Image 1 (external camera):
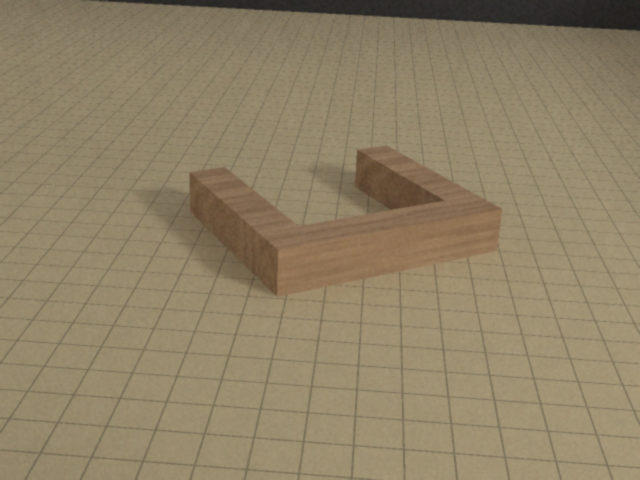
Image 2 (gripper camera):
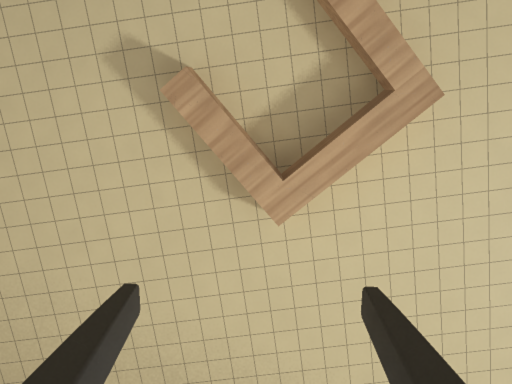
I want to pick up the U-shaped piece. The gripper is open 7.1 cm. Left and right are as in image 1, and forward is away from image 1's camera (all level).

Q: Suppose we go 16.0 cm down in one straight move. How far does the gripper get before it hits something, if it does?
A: About 14.4 cm
